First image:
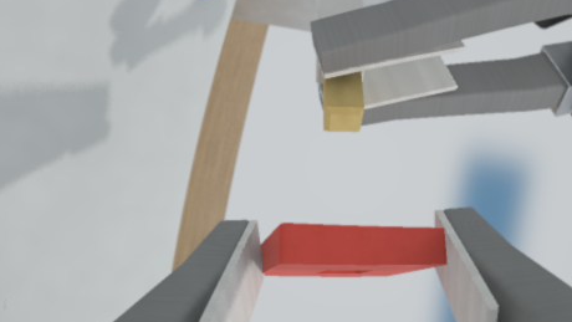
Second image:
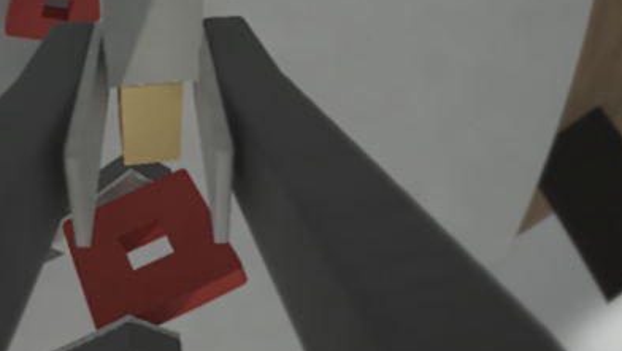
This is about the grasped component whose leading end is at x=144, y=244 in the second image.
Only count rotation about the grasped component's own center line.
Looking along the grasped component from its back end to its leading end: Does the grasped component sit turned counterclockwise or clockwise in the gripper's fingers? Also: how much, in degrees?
clockwise, 18.7 deg
